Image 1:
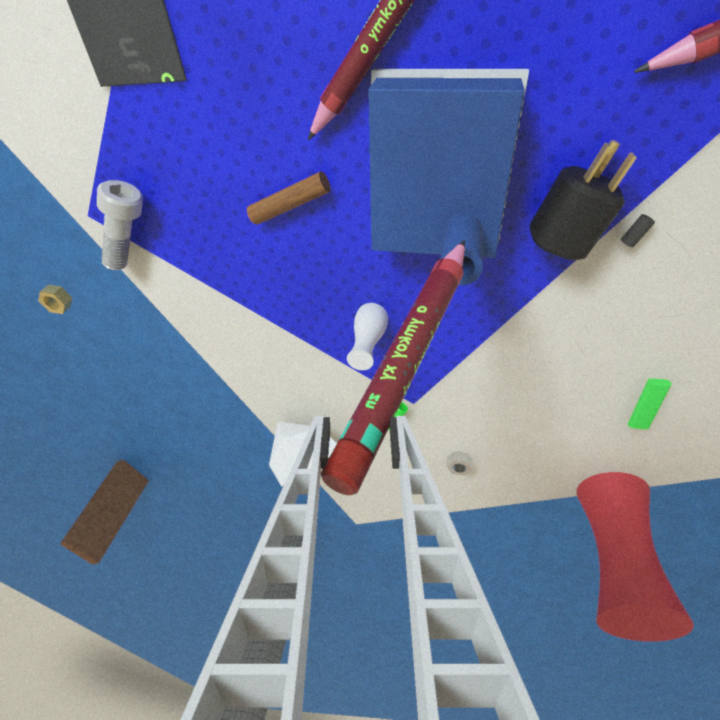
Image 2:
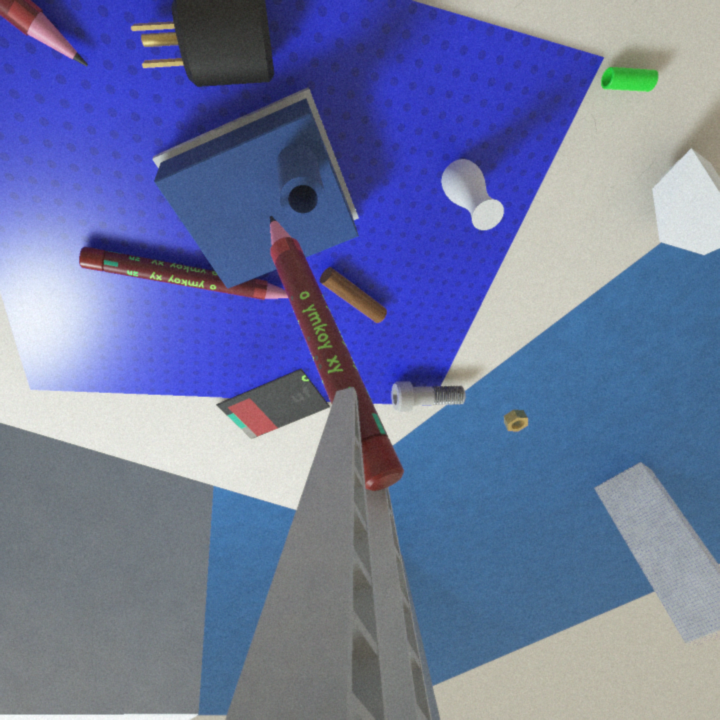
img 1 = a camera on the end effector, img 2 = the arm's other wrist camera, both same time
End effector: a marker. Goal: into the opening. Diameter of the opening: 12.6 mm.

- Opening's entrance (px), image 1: (460, 267)
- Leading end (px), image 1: (464, 241)
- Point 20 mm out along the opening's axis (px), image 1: (459, 291)
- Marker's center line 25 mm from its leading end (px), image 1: (446, 275)
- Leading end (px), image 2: (271, 216)
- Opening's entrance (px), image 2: (303, 199)
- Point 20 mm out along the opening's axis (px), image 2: (306, 221)
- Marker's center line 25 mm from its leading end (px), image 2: (287, 255)
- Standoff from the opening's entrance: 3.4 mm
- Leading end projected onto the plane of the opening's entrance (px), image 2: (270, 213)
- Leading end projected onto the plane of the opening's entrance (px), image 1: (464, 237)
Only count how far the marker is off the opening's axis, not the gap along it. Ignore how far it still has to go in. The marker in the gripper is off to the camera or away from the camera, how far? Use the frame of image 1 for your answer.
To the camera, 15.1 mm.
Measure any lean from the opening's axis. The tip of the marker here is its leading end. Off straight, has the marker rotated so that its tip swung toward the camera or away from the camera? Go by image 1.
Toward the camera
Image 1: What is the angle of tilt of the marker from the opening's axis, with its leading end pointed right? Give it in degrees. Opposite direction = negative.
15
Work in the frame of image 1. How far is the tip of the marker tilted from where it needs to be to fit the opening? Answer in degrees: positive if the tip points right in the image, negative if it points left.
+15°
